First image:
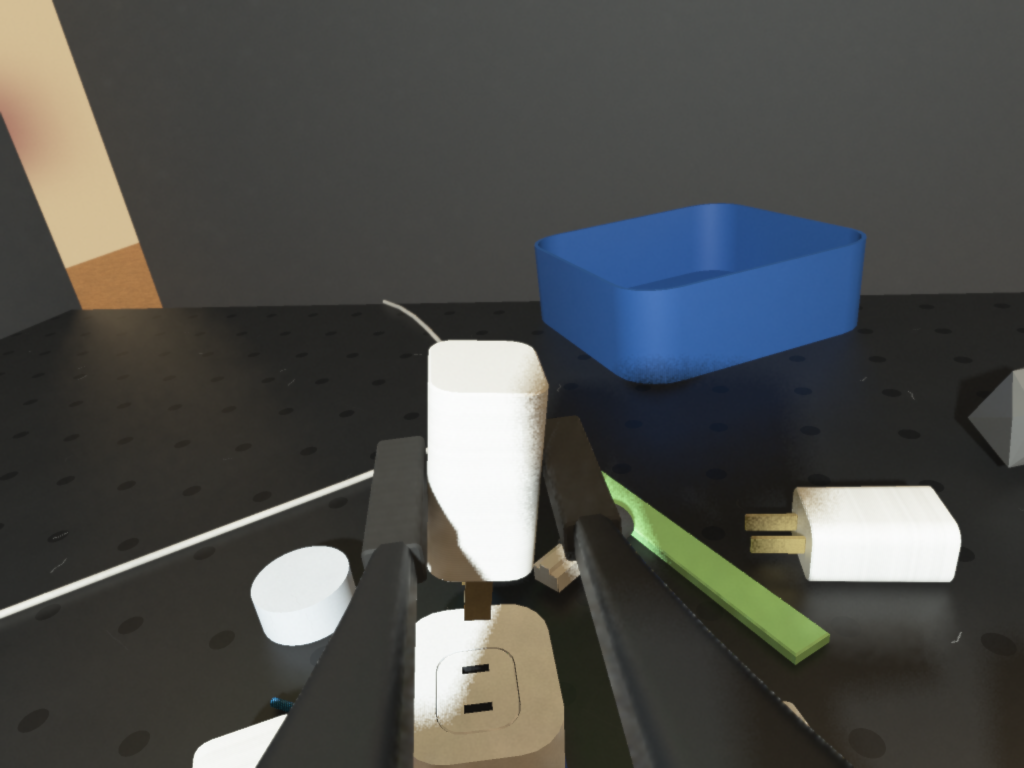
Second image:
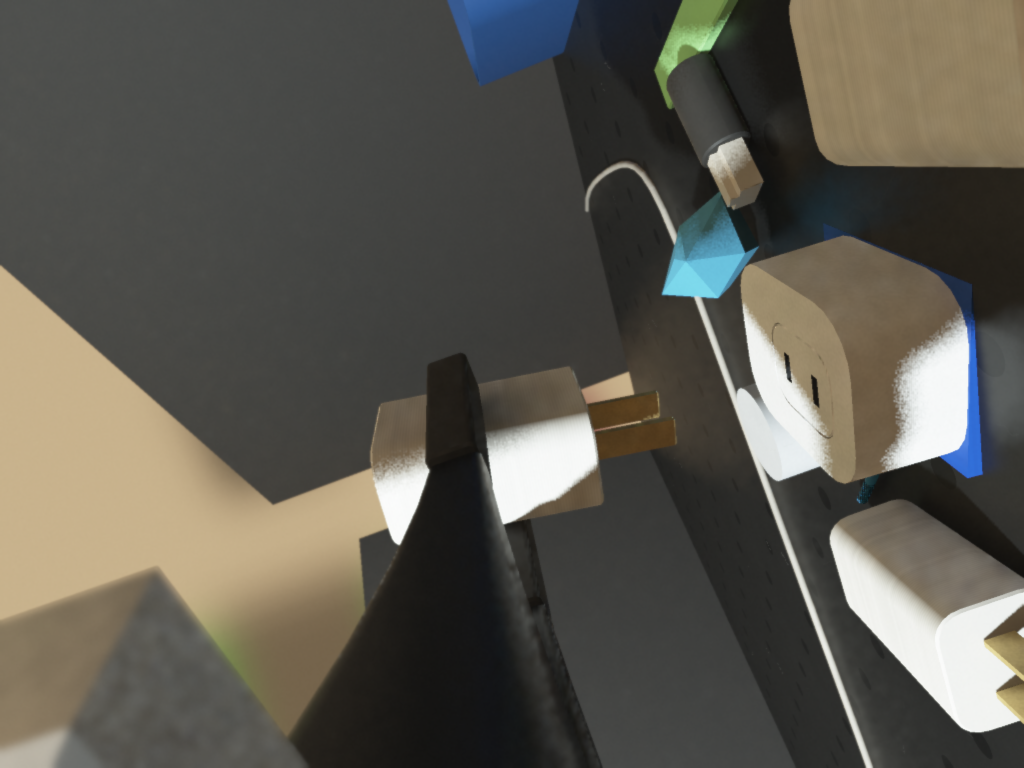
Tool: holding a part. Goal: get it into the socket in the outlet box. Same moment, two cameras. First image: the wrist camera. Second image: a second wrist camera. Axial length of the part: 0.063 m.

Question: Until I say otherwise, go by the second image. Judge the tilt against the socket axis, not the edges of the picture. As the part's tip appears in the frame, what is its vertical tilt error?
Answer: Tip tilted down

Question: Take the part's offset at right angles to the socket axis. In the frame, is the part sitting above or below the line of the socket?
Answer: Above

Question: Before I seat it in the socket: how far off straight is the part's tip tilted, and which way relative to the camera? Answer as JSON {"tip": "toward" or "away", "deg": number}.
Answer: {"tip": "away", "deg": 2}

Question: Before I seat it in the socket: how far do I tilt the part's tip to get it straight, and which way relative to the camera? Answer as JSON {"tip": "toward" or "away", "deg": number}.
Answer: {"tip": "toward", "deg": 2}

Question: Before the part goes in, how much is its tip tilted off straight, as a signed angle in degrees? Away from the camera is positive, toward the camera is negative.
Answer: +2°

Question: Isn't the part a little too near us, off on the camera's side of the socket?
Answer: Yes
